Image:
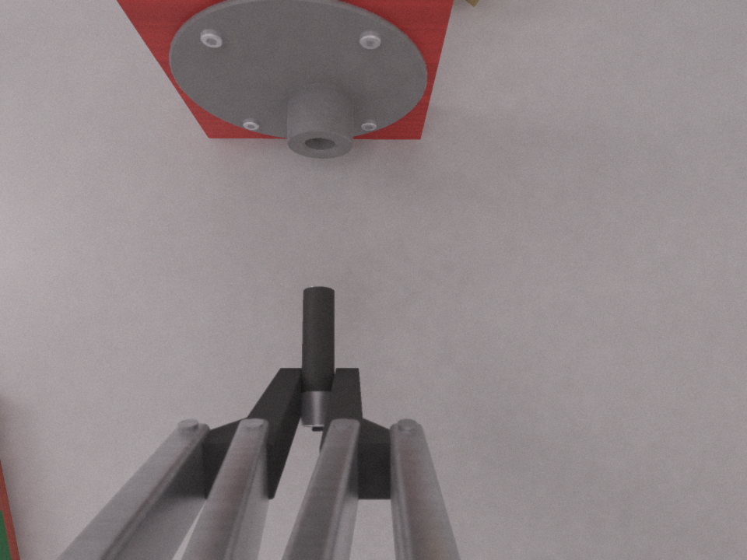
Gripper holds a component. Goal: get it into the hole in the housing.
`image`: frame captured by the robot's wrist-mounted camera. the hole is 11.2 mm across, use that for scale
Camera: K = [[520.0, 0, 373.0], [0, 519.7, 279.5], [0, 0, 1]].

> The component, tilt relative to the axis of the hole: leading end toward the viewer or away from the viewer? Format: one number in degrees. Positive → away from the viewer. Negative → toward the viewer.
7
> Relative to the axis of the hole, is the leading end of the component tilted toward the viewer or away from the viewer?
away
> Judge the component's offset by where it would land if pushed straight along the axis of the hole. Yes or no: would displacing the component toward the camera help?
No
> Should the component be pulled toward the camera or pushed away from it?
pushed
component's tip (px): [318, 290]
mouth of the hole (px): [320, 145]
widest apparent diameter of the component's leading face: 30 px
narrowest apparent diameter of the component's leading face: 8 px
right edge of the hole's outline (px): [335, 146]
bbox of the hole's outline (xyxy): [304, 139, 335, 152]
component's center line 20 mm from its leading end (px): [318, 349]
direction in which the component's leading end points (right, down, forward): [-0.02, -0.95, 0.30]
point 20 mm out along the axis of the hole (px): [319, 197]
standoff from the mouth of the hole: 55.7 mm
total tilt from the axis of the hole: 7°
